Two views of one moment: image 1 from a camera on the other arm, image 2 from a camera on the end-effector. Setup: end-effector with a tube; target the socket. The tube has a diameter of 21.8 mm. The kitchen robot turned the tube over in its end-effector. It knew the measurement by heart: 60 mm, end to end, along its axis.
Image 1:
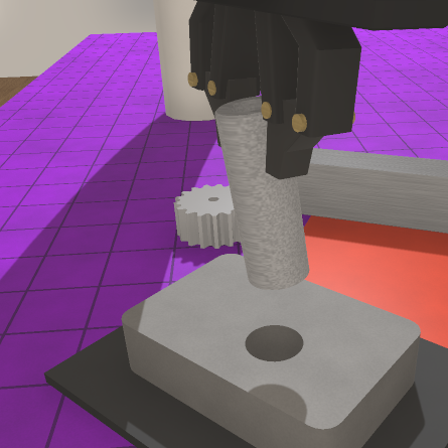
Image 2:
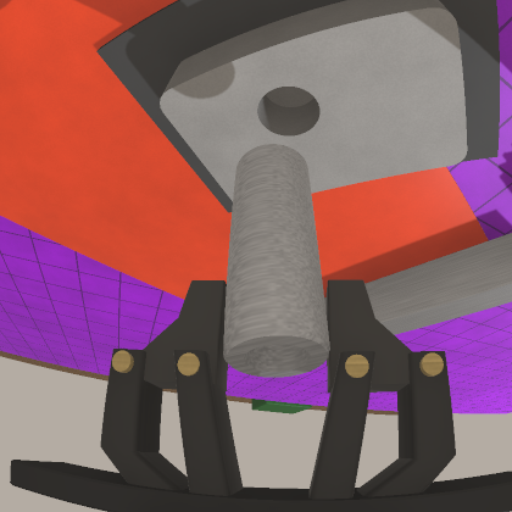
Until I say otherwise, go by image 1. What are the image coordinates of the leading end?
[278, 273]
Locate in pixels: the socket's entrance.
[274, 342]
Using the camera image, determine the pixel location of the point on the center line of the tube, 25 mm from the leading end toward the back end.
[267, 208]
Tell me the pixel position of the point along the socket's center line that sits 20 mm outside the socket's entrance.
[273, 299]
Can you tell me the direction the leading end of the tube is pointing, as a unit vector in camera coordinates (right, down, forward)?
[0.15, 0.86, 0.48]
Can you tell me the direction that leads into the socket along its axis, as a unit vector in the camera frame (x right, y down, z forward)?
[0.02, 0.87, 0.50]
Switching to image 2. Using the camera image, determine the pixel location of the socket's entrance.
[288, 112]
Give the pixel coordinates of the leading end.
[272, 173]
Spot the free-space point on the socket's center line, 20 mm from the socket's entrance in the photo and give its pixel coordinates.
[286, 146]
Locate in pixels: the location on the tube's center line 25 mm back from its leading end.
[273, 233]
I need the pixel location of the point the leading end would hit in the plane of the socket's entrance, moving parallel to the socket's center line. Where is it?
[278, 112]
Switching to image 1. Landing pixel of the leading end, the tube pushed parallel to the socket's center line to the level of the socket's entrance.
[279, 347]
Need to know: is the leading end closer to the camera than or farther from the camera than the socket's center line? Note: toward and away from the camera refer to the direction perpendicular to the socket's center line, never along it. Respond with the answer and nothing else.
closer
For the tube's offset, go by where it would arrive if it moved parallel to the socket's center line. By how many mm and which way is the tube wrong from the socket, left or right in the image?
2.1 mm right
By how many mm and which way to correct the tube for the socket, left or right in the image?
2.1 mm left
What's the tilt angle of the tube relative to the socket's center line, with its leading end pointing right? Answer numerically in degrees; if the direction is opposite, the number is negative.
8
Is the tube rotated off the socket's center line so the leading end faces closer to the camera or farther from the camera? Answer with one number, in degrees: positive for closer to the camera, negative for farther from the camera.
1
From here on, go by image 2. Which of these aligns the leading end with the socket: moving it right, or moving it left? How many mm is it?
3.7 mm right
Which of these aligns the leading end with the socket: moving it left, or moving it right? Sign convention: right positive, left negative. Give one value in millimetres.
3.7
